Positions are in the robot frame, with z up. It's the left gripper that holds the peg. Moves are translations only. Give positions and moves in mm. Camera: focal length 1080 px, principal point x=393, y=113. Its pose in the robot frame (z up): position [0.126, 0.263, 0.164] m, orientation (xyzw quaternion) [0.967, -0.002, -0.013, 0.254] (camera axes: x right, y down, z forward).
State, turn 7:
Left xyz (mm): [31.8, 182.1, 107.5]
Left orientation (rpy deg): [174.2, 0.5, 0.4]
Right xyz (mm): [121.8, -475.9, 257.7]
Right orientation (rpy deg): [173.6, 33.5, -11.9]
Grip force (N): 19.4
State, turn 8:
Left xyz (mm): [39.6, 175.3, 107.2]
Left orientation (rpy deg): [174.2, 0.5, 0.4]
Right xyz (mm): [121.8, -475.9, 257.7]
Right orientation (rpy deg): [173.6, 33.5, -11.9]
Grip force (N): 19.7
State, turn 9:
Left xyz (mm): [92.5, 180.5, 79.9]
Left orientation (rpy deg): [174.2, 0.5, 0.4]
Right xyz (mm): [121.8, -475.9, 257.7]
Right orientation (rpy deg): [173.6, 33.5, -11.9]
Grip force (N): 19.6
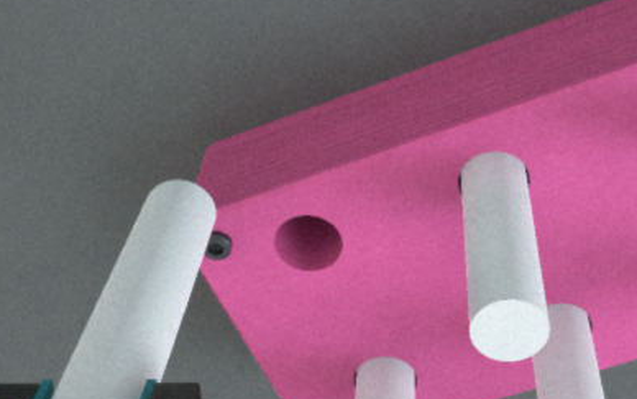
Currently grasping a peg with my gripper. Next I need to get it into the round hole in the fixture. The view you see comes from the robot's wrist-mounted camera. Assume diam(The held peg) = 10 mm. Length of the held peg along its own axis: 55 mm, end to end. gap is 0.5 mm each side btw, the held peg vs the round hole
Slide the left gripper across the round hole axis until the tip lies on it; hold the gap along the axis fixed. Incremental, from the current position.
[16.0, -16.0, 0.0]
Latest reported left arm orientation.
[174.2, 0.5, 0.4]
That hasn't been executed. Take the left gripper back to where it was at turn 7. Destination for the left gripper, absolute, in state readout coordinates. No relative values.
[31.8, 182.1, 107.5]
